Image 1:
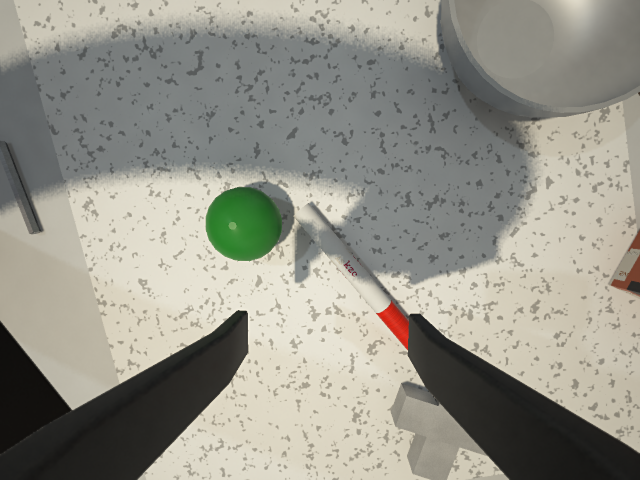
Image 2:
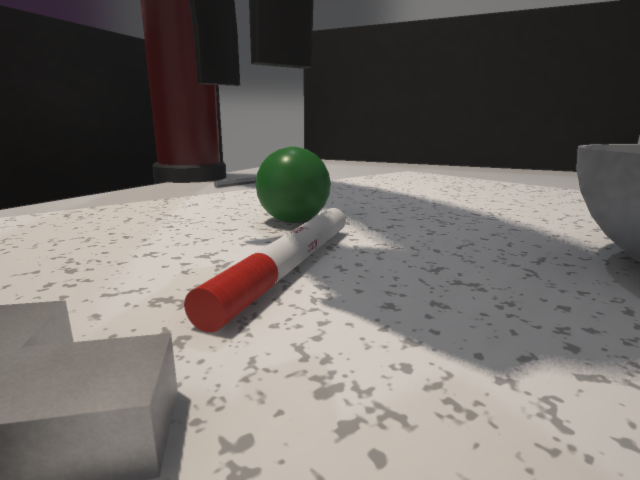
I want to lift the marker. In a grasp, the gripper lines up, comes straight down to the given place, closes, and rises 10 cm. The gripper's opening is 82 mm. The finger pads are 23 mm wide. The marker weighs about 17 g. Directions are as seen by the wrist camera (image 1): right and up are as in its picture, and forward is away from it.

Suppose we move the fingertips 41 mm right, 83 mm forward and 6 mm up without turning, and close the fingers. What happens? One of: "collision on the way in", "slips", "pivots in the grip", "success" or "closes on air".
success

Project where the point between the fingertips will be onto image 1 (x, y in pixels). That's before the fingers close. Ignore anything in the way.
(375, 292)

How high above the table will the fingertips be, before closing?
6 mm

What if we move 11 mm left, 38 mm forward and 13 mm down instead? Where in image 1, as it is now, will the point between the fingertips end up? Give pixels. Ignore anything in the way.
(308, 334)

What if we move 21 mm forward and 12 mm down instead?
(326, 342)

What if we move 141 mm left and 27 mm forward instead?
(93, 319)

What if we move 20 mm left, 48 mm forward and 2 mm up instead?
(295, 307)
